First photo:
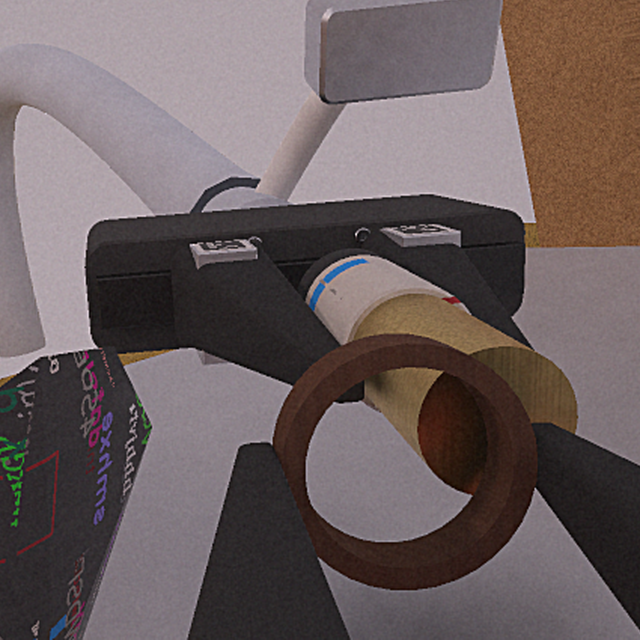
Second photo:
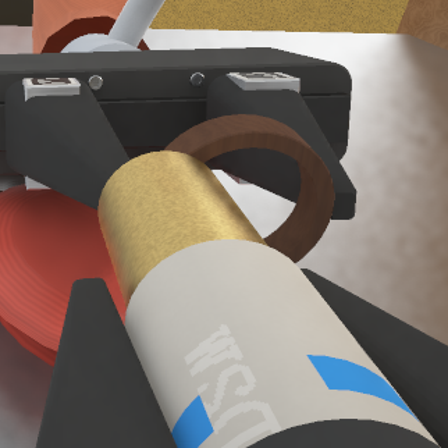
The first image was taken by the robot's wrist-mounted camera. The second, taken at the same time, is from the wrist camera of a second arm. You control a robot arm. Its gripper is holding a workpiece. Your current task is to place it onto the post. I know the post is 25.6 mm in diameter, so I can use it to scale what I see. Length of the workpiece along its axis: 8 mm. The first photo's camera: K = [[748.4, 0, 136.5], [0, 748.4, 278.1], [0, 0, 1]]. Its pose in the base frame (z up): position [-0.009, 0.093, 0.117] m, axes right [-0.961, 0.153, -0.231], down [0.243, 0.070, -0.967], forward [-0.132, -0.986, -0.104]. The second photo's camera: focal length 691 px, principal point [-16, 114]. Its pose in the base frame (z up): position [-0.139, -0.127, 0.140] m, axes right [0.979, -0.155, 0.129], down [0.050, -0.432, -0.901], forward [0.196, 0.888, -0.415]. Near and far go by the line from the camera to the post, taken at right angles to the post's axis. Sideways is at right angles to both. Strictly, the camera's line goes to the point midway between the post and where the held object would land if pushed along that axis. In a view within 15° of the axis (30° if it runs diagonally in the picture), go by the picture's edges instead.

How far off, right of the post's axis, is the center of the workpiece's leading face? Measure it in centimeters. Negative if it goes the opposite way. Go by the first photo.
-1.49

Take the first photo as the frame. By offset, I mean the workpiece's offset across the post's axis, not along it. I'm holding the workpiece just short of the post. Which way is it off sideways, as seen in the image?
Left.

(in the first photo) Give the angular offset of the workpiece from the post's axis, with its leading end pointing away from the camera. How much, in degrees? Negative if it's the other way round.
4

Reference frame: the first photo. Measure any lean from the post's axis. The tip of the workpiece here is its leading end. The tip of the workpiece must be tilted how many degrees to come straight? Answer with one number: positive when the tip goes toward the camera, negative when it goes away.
+4°

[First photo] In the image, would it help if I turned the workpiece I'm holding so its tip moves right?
Yes
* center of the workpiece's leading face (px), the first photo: [390, 450]
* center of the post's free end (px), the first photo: [497, 423]
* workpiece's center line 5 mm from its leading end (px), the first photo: [401, 461]
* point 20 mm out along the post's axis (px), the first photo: [569, 482]
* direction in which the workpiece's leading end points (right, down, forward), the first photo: [0.00, -0.11, 0.99]
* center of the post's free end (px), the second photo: [160, 208]
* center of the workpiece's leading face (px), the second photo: [242, 212]
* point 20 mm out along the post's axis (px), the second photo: [140, 169]
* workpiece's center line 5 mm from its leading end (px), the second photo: [234, 200]
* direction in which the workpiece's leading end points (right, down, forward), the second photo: [0.00, 0.41, -0.91]
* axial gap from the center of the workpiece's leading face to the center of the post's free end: 0.18 cm
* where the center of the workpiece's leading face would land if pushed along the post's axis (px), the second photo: [245, 217]
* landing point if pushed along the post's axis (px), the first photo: [386, 445]
